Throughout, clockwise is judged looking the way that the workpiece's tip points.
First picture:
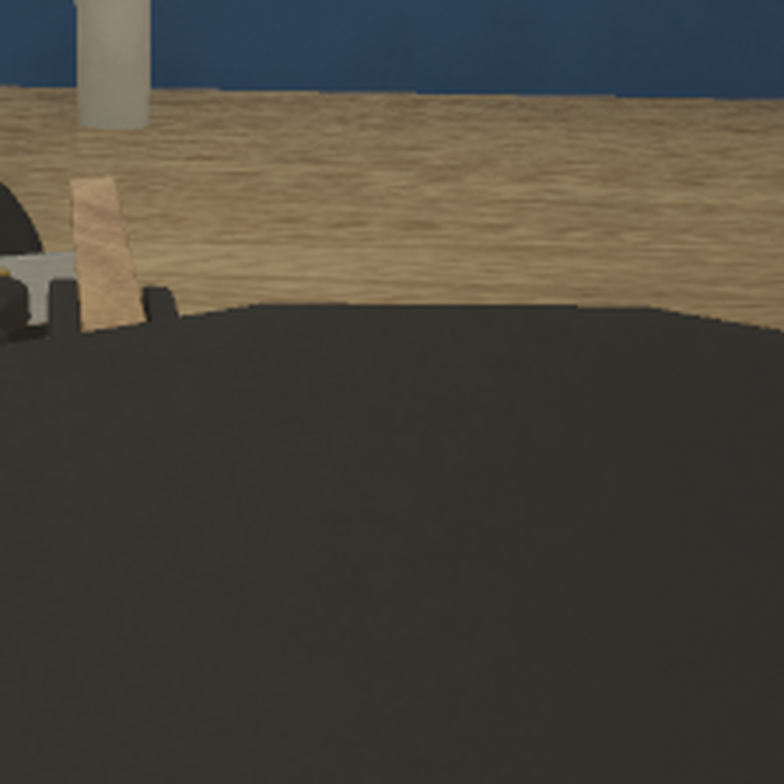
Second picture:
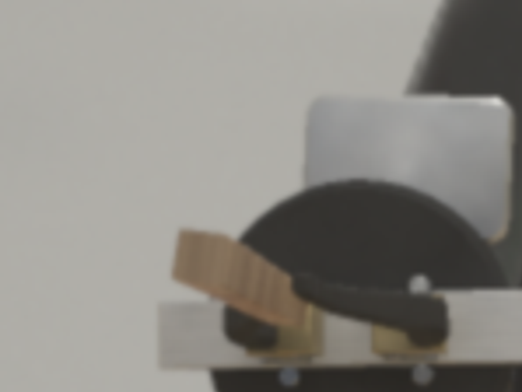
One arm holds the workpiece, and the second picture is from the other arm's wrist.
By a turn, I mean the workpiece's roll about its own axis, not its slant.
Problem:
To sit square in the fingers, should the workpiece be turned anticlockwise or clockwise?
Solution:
Clockwise
